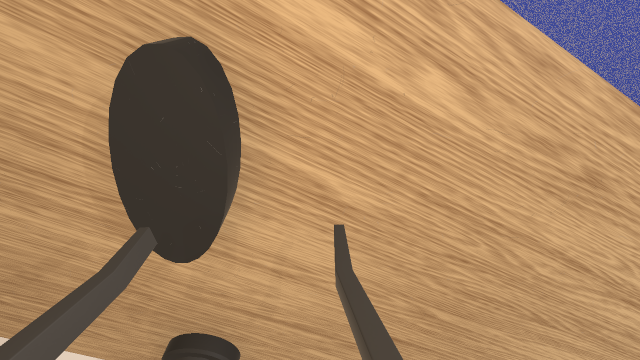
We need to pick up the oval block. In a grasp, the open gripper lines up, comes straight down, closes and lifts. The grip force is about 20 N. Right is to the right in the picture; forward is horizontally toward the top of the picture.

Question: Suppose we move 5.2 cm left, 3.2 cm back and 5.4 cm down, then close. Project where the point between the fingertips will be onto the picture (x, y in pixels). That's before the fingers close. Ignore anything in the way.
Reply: (196, 211)

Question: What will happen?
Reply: It's held firmly, and lifts cleanly.
